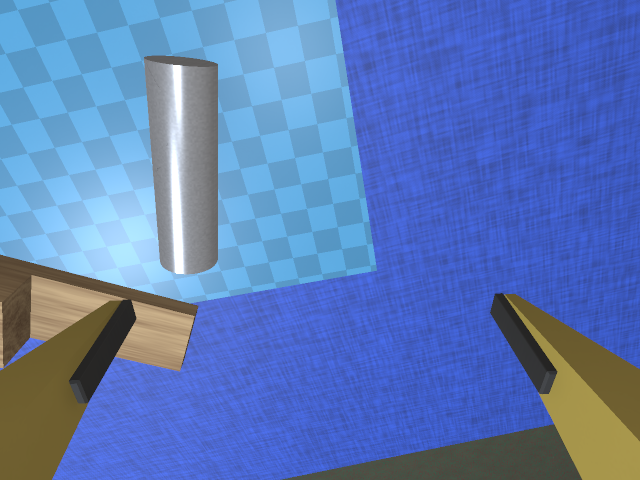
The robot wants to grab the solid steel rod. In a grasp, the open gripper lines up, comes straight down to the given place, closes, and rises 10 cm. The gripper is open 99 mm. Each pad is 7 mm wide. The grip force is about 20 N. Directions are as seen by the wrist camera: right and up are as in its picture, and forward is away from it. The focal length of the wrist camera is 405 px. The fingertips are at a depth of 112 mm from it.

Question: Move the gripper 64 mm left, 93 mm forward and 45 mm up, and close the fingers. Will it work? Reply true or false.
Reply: true

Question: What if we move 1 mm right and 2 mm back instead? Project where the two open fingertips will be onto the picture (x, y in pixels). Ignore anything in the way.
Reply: [136, 309] and [500, 303]

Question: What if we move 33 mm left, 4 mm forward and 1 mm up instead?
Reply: [23, 303] and [370, 298]

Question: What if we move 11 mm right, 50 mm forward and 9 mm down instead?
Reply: [220, 309] and [467, 305]

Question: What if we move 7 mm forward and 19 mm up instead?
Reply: [145, 238] and [481, 233]
